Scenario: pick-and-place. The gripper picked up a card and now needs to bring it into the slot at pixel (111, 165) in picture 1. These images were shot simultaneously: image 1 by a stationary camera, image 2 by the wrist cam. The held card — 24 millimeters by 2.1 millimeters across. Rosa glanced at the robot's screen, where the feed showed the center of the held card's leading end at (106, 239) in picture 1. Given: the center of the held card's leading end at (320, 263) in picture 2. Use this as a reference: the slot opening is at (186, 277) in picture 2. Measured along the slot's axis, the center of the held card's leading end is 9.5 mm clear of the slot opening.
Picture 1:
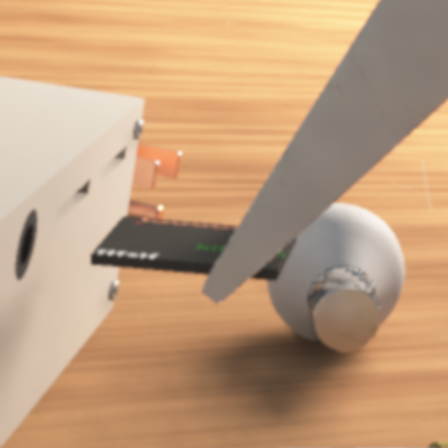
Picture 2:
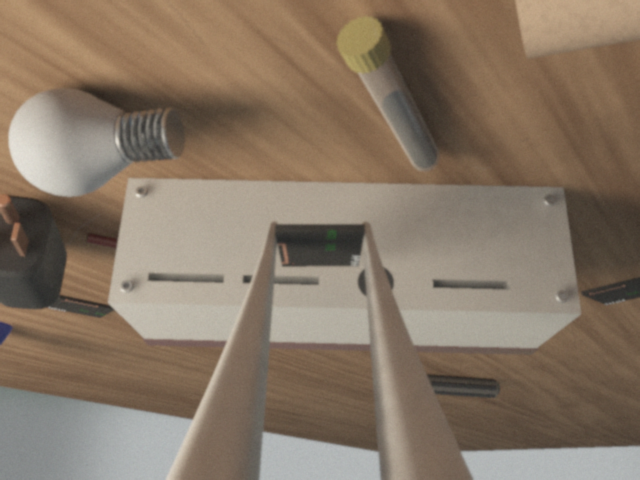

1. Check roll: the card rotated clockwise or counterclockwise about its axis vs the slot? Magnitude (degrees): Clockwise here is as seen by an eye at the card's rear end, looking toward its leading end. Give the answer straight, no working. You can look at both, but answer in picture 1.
Counterclockwise, 1°
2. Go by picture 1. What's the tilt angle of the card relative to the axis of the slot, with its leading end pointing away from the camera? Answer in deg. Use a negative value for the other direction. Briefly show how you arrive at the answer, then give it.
If it were straight, the card would be seen about 80° from end-on
It's seen about 79° from end-on
Its rear end leans 80 - 79 = 1° closer to the camera, so its leading end points farther from the camera
Answer: 1
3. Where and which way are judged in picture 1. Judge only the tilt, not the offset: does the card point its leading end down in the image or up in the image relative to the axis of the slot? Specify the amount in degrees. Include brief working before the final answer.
Leading end at (106, 239)
30 mm back along its center line: (276, 254)
If it were straight, that would be at (274, 264)
The difference has a component of 10.7 px up in the image
At about 5.78 px/mm, that's 10.7 / 5.78 = 1.9 mm
Its rear end leans asin(1.9 / 30) = 4° that way, so its leading end points down in the image
Answer: Down, 4°
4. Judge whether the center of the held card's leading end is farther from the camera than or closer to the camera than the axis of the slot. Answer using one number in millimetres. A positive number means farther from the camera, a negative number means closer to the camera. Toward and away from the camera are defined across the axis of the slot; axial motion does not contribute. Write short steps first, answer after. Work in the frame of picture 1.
Picture 1: leading end at (106, 239), slot at (111, 165)
Picture 2: leading end at (320, 263), slot at (186, 277)
Let g be the gap along the axis, d the offset away from picture 1's camera, and s the offset downward in picture 1
s ≈ 13.6 mm
In picture 1 it looks 1.6 mm out along the axis: 0.98 g + 0.19 d = 1.6
In picture 2 it looks 37.8 mm across the axis (right is positive): -0.66 d + 0.75 s = 37.8
Solving: g = 9.7 mm, d = -41.8 mm
Answer: -41.8
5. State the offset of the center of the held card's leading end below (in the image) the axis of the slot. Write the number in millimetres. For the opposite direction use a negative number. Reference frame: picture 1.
13.6
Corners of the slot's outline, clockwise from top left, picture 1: (98, 171), (126, 145), (124, 159), (95, 186)
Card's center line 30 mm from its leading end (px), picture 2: (319, 230)
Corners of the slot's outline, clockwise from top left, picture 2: (148, 272), (224, 274), (223, 282), (147, 281)
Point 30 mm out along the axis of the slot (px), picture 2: (165, 241)
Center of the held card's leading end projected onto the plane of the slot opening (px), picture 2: (320, 274)
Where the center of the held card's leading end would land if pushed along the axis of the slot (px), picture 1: (52, 231)
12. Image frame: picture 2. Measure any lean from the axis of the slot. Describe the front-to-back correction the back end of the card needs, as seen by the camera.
Leaning away from the camera
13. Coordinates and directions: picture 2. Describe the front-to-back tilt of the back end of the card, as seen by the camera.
Leaning toward the camera
